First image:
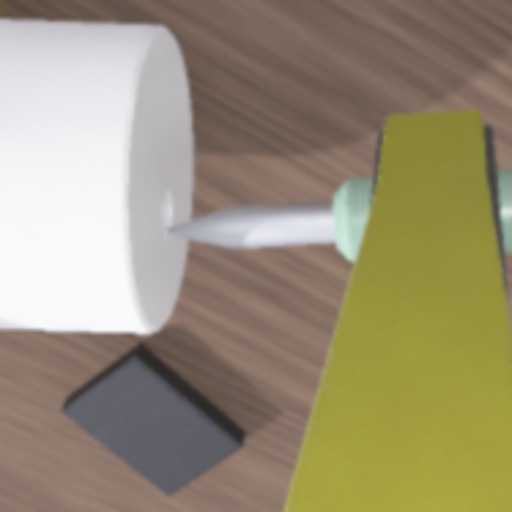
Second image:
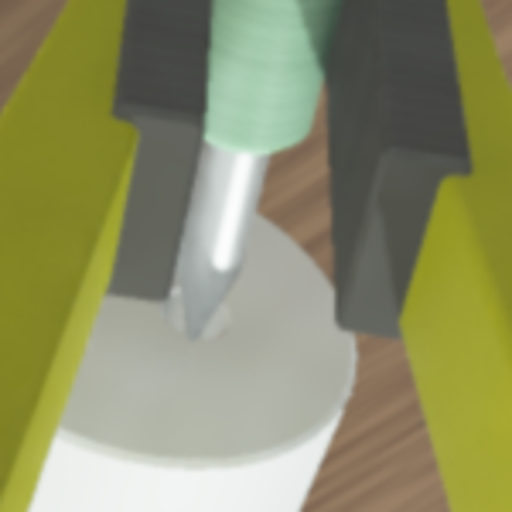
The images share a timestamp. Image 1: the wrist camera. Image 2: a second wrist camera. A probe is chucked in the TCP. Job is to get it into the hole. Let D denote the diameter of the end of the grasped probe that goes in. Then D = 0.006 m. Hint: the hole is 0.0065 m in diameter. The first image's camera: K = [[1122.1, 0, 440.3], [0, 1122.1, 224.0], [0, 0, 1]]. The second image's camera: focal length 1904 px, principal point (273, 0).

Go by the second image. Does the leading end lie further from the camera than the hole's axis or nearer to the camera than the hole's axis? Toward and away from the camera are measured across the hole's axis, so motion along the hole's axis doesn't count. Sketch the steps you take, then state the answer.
The second image: leading end at (192, 338), hole at (195, 312)
The first image: leading end at (168, 231), hole at (166, 214)
Let g be the gap along the axis, d the offset away from the second image's camera, and s the offset to the right in the second image
s ≈ 0.6 mm
In the second image it looks -2.4 mm out along the axis: 0.79 g + 0.61 d = -2.4
In the first image it looks 0.3 mm out along the axis: 0.98 g + 0.2 d + 0.07 s = 0.3
Solving: g = 1.4 mm, d = -5.8 mm
Answer: Nearer

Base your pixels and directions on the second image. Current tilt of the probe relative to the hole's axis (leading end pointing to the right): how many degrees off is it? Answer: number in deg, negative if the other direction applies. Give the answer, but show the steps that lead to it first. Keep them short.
Leading end at (192, 338)
30 mm back along its center line: (252, 73)
If it were straight, that would be at (290, 79)
The difference has a component of 37.7 px to the left
At about 11.64 px/mm, that's 37.7 / 11.64 = 3.2 mm
Its rear end leans asin(3.2 / 30) = 6° that way, so its leading end points to the right
Answer: 6
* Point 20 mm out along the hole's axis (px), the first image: (302, 219)
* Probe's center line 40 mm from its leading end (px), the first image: (447, 214)
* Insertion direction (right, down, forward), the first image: [-1.00, -0.03, -0.03]
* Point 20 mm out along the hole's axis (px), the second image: (257, 148)
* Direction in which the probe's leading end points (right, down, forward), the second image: [-0.19, 0.85, 0.50]
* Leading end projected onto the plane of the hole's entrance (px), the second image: (188, 349)
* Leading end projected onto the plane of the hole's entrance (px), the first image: (158, 231)
